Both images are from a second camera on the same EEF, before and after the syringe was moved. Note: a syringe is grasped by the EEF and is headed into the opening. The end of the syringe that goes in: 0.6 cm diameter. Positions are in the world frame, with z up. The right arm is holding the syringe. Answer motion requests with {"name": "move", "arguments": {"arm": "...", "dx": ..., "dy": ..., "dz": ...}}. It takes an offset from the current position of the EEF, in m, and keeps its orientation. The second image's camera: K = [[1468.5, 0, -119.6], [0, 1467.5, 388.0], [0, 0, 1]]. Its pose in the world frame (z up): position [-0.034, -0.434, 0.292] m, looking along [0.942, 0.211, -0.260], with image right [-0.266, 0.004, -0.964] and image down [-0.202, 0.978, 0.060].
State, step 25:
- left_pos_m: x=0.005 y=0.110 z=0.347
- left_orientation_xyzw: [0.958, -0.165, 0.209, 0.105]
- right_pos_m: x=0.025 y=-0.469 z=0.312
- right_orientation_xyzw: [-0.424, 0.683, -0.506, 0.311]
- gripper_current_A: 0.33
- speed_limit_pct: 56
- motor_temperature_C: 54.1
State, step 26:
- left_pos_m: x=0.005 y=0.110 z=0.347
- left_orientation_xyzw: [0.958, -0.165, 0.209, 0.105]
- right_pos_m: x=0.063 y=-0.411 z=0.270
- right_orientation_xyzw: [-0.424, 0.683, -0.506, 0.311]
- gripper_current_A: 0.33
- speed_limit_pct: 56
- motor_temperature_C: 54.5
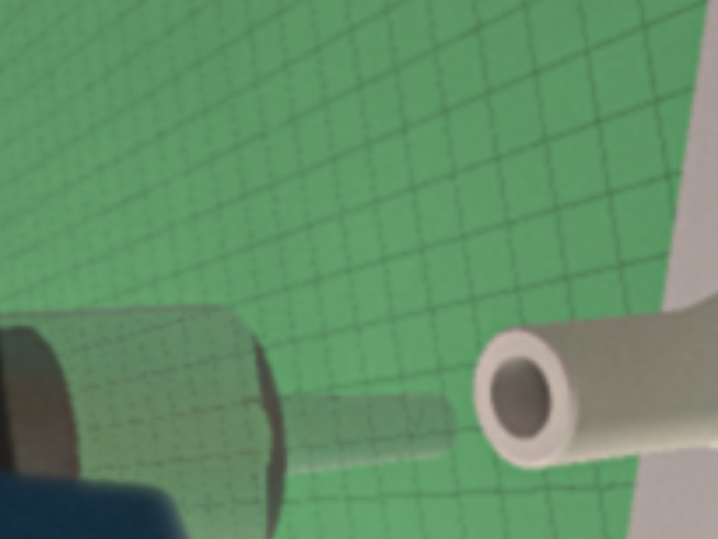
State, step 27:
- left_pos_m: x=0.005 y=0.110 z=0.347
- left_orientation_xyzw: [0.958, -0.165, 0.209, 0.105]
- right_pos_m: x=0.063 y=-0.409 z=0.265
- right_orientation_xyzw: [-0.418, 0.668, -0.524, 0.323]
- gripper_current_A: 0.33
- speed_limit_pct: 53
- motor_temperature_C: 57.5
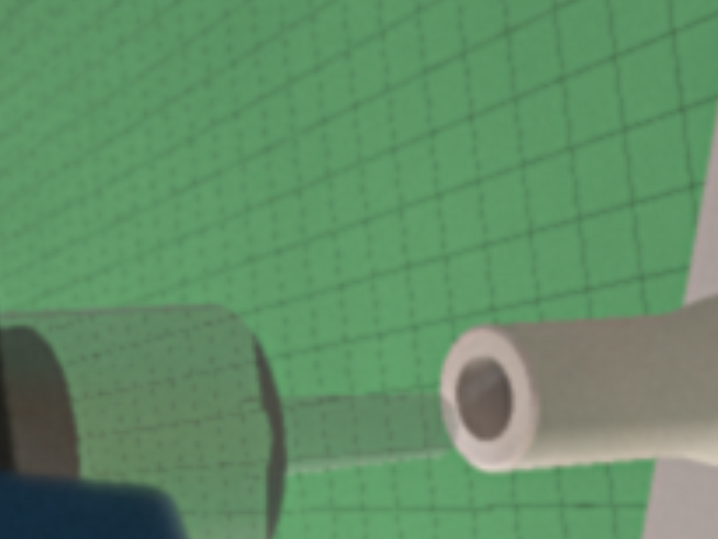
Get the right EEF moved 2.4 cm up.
{"name": "move", "arguments": {"arm": "right", "dx": 0.000, "dy": 0.000, "dz": 0.024}}
